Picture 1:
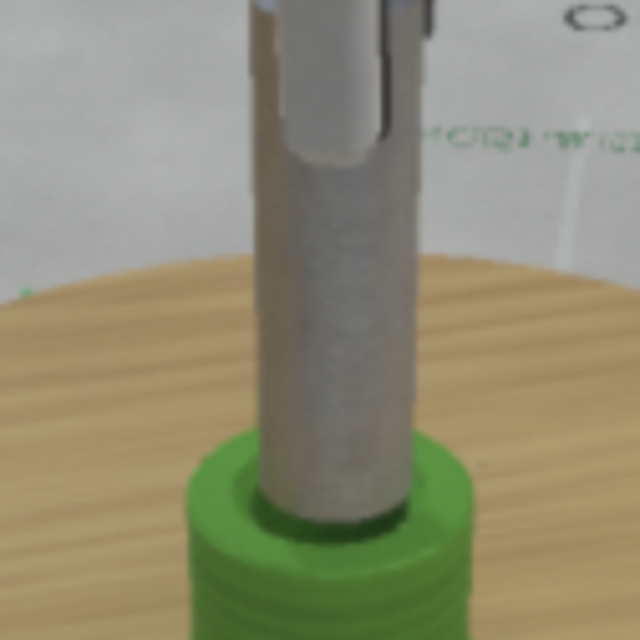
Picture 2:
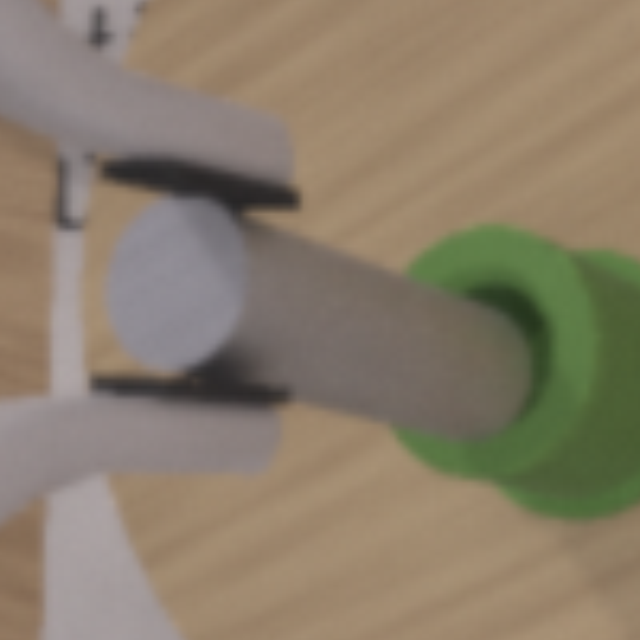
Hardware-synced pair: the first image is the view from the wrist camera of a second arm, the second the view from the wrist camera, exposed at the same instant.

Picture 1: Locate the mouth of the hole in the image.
(329, 489)

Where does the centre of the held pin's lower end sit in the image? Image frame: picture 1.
(335, 477)

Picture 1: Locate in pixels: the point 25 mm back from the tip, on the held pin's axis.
(336, 195)

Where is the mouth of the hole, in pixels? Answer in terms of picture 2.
(479, 351)

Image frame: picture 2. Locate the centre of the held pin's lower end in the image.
(471, 374)

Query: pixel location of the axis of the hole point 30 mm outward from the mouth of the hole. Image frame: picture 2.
(285, 285)

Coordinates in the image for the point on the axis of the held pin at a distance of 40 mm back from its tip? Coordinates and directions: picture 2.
(186, 285)

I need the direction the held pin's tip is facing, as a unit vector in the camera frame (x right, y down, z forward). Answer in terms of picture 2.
[0.44, 0.05, 0.90]

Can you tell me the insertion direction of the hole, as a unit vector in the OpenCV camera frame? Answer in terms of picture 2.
[0.44, 0.05, 0.90]

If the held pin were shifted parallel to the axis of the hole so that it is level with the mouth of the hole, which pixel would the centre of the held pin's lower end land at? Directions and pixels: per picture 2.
(487, 379)

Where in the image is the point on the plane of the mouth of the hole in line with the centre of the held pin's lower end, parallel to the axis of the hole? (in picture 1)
(335, 508)

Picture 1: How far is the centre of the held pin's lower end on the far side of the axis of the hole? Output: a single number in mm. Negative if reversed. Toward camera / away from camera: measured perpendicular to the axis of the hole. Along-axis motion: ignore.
-2.8

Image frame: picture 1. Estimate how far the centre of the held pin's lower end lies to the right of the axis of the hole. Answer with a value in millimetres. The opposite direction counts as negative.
0.5

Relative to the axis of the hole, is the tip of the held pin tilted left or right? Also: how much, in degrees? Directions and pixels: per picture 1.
0 degrees

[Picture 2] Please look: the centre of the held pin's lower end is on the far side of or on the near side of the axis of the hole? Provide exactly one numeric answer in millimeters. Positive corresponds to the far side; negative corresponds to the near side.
-1.7

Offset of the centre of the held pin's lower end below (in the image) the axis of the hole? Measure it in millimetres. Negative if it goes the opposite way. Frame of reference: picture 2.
2.2
